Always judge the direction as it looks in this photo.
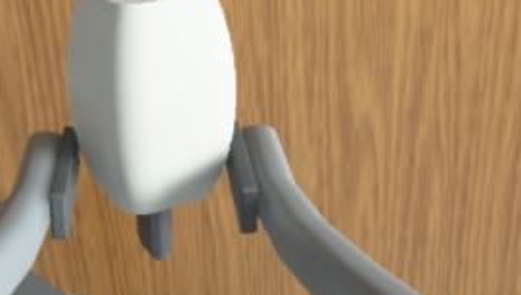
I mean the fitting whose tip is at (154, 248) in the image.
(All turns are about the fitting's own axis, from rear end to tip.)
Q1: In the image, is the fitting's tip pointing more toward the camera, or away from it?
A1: Away
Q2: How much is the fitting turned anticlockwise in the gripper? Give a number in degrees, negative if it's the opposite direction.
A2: 26
